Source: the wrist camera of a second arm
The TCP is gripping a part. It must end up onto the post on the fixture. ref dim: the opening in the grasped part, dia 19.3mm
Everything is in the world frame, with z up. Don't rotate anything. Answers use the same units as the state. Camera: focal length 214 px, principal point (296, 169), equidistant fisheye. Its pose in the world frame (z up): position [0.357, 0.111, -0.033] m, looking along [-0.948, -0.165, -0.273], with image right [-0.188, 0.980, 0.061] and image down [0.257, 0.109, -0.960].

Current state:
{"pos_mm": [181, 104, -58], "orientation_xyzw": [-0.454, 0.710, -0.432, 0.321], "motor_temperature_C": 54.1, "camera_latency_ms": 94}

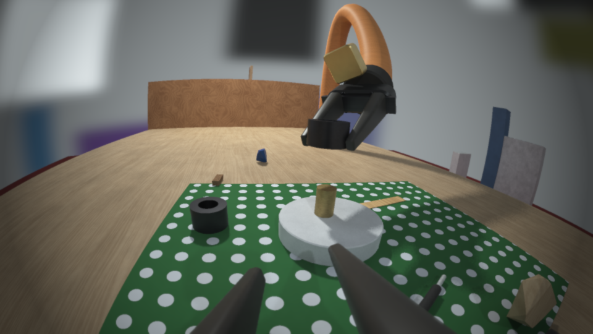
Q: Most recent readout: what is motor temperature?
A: 54.1 C
